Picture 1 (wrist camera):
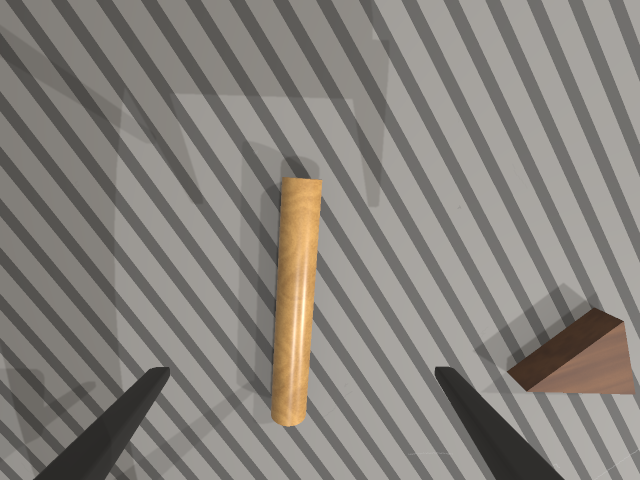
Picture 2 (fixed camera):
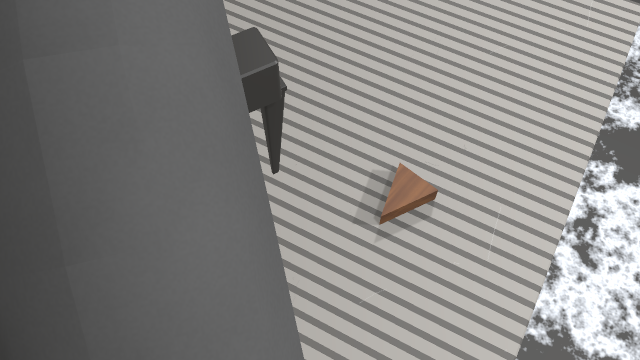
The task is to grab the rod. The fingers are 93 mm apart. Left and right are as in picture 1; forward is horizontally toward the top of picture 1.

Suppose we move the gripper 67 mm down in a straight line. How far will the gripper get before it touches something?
All the way
